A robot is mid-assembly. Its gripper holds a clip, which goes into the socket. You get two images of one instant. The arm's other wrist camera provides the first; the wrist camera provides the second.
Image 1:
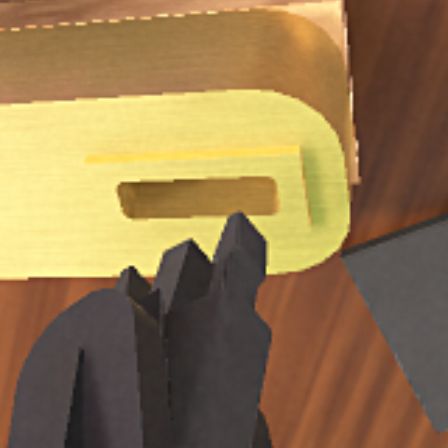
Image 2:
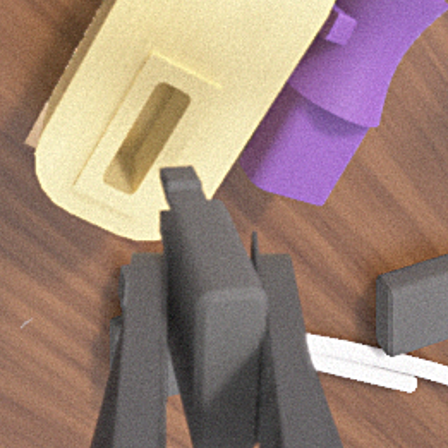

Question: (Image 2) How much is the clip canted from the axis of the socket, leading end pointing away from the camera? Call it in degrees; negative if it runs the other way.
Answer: -2
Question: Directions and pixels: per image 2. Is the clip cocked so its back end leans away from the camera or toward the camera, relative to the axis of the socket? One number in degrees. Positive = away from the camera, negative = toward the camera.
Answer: 2
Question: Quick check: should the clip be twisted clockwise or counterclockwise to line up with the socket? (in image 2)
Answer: clockwise
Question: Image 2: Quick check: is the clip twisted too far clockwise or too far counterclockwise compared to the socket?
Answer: counterclockwise
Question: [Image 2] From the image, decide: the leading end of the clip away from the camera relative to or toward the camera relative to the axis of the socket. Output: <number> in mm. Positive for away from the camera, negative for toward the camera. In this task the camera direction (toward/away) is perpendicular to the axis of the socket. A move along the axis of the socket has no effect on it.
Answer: 6
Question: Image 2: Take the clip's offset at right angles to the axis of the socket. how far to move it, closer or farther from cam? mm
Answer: closer, 6 mm
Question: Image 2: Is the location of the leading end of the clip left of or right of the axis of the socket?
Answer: right
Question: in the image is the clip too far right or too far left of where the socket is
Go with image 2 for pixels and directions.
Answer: too far right
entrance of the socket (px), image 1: (197, 198)
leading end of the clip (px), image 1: (192, 257)
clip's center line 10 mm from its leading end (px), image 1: (176, 310)
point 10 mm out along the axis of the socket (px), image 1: (188, 247)
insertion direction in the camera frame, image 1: [0.19, -0.61, 0.77]
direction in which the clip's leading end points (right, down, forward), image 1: [0.25, -0.52, 0.82]
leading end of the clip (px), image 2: (175, 218)
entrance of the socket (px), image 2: (146, 139)
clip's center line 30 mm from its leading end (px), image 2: (213, 331)
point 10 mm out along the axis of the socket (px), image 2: (147, 162)
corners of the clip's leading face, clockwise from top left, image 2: (158, 167), (193, 164), (192, 266), (158, 269)
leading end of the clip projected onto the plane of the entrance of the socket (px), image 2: (170, 168)
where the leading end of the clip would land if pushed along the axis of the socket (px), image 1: (210, 160)
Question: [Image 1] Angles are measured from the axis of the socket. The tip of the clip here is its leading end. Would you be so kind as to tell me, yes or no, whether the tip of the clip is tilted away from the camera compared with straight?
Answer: Yes
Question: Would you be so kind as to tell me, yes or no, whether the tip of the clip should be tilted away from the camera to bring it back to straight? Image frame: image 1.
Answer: No
